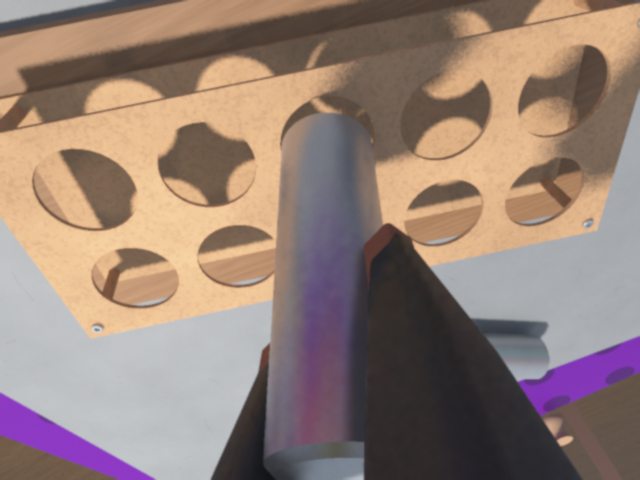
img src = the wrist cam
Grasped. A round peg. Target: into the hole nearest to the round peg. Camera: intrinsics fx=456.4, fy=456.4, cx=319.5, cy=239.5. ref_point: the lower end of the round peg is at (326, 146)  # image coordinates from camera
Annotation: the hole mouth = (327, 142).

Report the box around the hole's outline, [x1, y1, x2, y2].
[280, 96, 374, 183]
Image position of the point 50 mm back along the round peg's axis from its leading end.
(331, 276)
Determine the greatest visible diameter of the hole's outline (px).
96 px
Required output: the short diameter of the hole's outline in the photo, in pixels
86 px
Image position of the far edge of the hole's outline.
(341, 180)
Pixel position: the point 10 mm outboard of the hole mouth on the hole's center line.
(333, 157)
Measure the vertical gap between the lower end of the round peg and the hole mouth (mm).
4 mm
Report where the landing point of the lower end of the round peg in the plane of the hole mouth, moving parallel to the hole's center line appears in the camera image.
(324, 140)
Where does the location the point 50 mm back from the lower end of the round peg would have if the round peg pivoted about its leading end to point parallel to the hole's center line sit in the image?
(360, 244)
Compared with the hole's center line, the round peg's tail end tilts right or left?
left
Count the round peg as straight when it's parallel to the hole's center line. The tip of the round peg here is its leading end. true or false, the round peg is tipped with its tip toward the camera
true
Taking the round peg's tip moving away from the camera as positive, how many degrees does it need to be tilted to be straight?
10°
